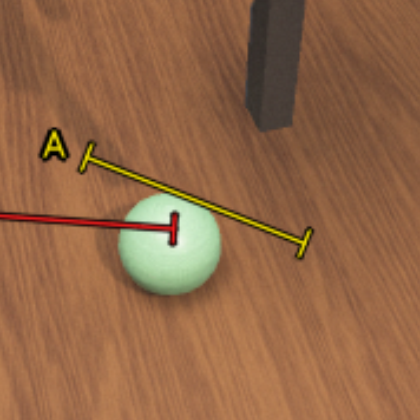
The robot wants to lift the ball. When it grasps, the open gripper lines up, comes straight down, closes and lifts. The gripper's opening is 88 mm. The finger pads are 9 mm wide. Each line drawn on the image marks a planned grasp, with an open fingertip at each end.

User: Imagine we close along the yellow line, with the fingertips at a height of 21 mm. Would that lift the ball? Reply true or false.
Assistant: false
